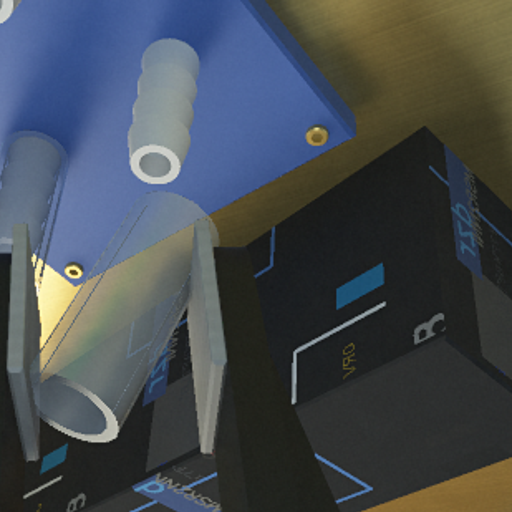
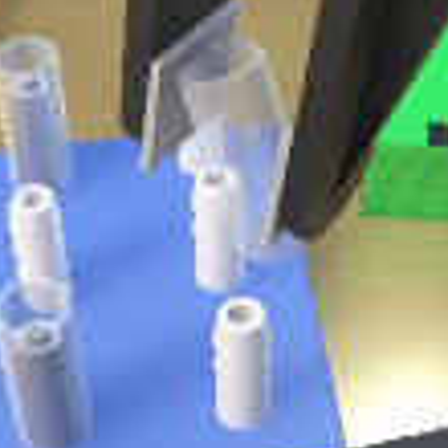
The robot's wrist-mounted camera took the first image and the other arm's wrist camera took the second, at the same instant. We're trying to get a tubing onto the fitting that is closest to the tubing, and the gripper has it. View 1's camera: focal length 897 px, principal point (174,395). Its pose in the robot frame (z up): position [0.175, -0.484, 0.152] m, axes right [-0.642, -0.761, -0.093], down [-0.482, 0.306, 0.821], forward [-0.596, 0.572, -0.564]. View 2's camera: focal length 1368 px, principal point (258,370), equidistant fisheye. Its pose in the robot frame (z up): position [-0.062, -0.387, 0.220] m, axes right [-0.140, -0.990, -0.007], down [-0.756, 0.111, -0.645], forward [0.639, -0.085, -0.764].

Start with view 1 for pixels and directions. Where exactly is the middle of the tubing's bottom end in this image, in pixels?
(175,227)
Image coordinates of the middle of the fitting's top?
(155,165)
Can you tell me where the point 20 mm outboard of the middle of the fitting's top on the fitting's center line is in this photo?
(141,251)
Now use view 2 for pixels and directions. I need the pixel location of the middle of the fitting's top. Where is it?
(241,314)
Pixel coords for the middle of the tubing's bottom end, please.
(278,238)
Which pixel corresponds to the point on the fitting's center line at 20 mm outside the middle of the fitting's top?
(239,236)
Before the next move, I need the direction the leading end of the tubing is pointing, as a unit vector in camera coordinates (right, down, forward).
[0.27, 0.73, 0.62]
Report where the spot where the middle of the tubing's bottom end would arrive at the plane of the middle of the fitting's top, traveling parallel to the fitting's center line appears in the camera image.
(278,310)
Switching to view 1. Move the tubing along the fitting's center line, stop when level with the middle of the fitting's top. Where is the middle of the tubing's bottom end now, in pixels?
(186,146)
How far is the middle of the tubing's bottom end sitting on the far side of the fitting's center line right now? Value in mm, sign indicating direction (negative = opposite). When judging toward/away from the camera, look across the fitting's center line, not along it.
-4.8
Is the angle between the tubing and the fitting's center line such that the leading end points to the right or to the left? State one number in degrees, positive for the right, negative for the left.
18
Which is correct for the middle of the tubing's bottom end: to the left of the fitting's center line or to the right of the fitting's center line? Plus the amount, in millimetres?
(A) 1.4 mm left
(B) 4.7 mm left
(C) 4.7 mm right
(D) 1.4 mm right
C
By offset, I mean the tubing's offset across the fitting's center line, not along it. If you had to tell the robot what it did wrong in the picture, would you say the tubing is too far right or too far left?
I'd say it's too far right.
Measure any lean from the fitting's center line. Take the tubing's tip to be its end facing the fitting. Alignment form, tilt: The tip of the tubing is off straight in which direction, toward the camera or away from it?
The tip is off straight by 3° toward the camera.
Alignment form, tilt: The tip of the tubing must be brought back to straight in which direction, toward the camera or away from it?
The tip must be brought back 3° away from the camera.
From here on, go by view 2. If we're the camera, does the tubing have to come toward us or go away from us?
toward us
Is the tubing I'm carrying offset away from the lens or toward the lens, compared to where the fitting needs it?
It's offset away from the lens.
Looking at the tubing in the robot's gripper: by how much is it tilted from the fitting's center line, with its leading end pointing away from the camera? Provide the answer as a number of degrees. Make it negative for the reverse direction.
-9
